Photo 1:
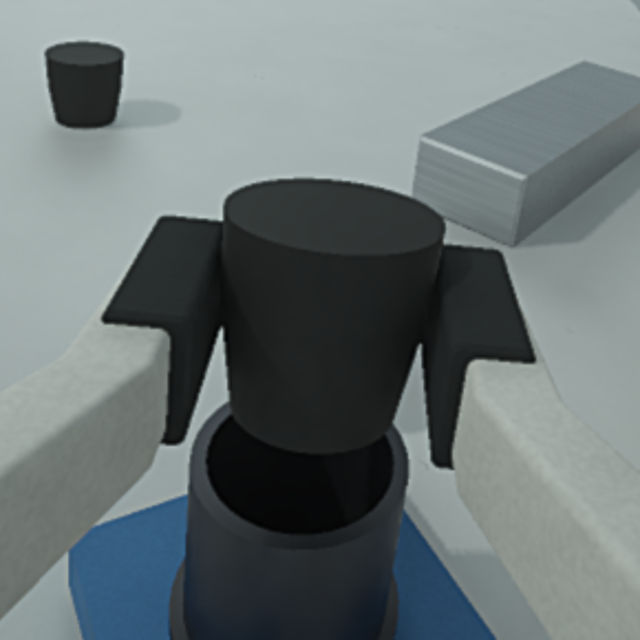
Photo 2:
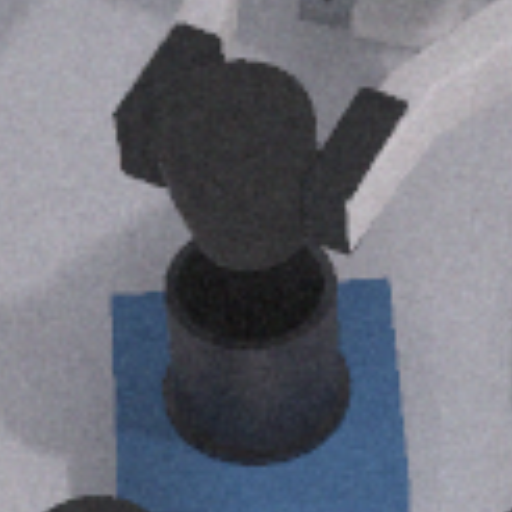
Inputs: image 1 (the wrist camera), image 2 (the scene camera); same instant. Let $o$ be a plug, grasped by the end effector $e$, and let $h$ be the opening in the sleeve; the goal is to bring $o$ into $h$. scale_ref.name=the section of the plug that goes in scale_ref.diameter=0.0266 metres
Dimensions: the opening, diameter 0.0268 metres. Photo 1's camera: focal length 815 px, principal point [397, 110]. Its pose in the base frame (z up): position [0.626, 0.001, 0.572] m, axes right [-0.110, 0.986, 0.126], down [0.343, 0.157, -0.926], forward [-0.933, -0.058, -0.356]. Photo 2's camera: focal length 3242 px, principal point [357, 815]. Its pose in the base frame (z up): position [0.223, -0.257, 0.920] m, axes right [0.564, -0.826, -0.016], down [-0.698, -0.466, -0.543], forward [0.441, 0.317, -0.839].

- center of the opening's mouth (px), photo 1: [301, 455]
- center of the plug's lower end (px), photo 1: [313, 402]
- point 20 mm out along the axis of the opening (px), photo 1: [314, 340]
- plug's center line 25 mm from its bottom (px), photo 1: [334, 224]
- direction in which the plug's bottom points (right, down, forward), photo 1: [-0.13, 0.97, 0.20]
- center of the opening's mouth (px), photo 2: [250, 284]
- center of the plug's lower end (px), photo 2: [252, 218]
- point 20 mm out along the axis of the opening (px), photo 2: [245, 206]
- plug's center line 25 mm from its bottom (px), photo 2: [234, 132]
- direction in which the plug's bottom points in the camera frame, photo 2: [0.10, 0.41, 0.91]
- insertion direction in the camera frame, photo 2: [0.02, 0.54, 0.84]
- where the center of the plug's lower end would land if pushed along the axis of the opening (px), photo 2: [256, 268]
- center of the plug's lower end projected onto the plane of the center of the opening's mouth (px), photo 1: [305, 477]

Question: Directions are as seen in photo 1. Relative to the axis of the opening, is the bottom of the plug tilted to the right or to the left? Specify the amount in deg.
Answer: 0°

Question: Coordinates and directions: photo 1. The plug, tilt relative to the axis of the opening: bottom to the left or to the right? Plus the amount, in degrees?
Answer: 0°

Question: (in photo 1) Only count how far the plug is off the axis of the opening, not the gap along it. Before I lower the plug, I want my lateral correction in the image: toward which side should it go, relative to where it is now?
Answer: The left.

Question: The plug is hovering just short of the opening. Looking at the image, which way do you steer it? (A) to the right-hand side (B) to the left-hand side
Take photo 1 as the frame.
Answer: B

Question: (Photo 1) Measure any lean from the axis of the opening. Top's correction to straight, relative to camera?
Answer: 9° toward the camera.

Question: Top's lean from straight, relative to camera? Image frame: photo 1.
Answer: 9° away from the camera.

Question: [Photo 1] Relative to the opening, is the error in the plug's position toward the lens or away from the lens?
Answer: Toward the lens

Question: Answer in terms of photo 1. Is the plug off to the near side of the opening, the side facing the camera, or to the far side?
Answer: near
